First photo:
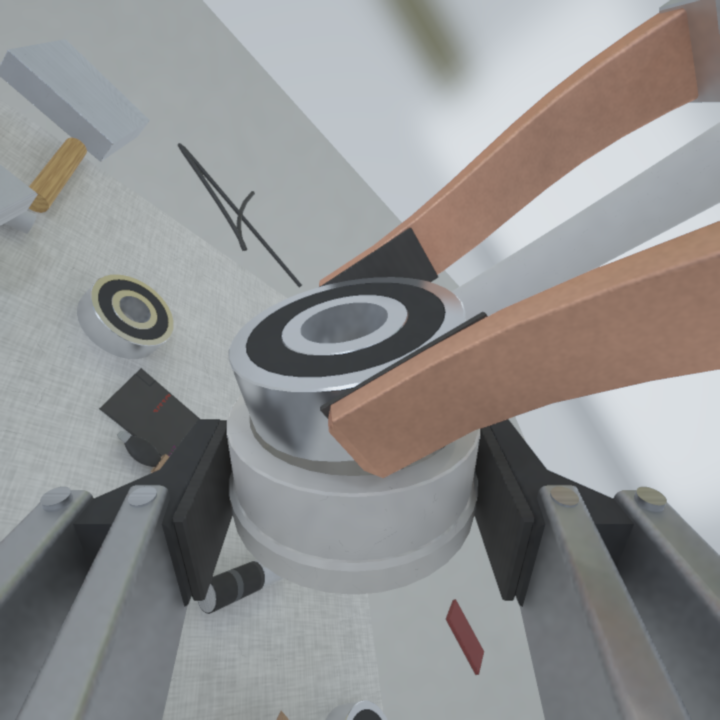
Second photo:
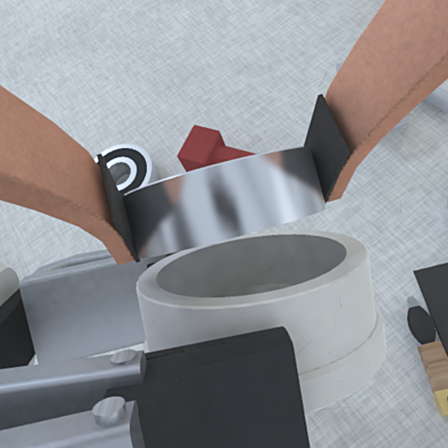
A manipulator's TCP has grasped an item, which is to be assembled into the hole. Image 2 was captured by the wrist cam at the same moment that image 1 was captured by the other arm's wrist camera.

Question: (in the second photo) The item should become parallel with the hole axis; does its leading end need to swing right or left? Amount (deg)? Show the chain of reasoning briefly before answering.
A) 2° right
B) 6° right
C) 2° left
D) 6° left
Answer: Leading end at [232, 232]
10 mm back along its center line: [221, 192]
If it were straight, that would be at [225, 191]
The difference has a component of 4.1 px left
At about 4.19 px/mm, that's 4.1 / 4.19 = 1.0 mm
Its tail end leans asin(1.0 / 10) = 6° that way, so its leading end points right
Answer: D
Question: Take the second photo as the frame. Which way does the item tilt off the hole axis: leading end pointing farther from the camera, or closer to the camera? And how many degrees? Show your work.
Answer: If it were straight, the item would be seen about 77° from end-on
It's seen about 87° from end-on
Its tail end leans 87 - 77 = 10° farther from the camera, so its leading end points closer to the camera
Answer: Closer, 10°
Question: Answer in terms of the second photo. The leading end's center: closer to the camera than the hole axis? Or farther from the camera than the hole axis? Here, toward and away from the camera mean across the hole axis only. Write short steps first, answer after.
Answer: The second photo: leading end at [232, 232], hole at [249, 260]
The first photo: leading end at [357, 383], hole at [353, 407]
Let g be the gap along the axis, d the offset away from the second photo's camera, and s the offset to the right in the second photo
s ≈ -3.1 mm
In the second photo it looks 7.3 mm out along the axis: 0.96 g + 0.29 d = 7.3
In the first photo it looks 0.8 mm across the axis (right is positive): -1.0 d + 0.06 s = 0.8
Solving: g = 7.9 mm, d = -1.0 mm
Answer: Closer
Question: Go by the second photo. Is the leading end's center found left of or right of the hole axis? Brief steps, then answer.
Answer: Leading end at [232, 232], hole at [249, 260]
Gap along the axis ≈ 7.9 mm
Pushed straight in, it lands at [237, 263]
Its miss has a component of 12.9 px left
Scale that way ≈ 4.11 px/mm
Offset = 12.9 / 4.11 = 3.1 mm
Answer: Left
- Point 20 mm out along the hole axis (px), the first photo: [353, 324]
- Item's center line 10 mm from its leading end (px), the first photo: [348, 342]
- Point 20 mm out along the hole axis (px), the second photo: [237, 180]
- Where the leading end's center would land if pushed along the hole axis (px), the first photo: [357, 414]
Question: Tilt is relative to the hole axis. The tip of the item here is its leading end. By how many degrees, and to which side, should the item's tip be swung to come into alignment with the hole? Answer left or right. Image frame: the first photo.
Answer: 10 degrees, left
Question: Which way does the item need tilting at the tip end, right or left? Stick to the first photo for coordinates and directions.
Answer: Left
